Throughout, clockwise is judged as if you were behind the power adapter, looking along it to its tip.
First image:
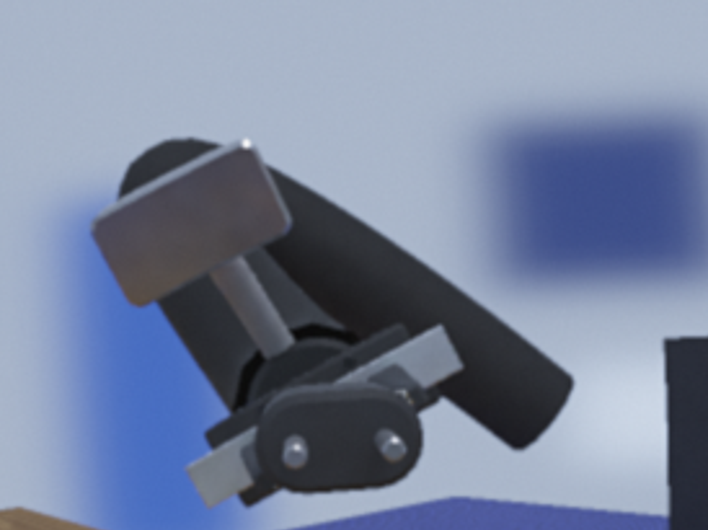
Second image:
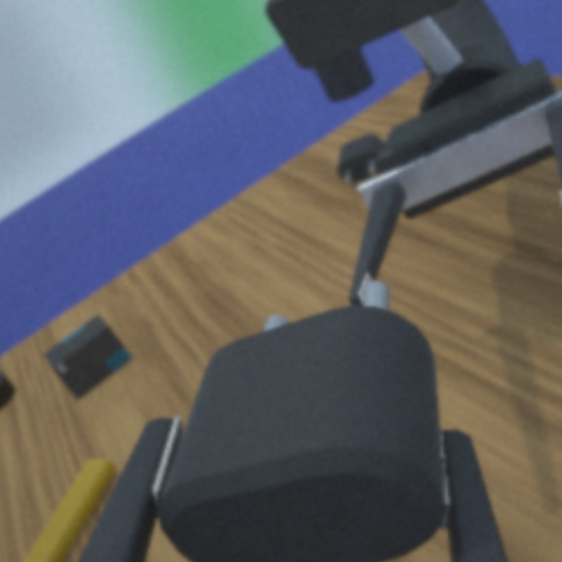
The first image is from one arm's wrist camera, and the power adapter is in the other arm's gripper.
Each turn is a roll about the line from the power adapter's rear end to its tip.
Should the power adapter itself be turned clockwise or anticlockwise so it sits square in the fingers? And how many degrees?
Clockwise, 25°
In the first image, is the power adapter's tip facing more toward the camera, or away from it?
Toward
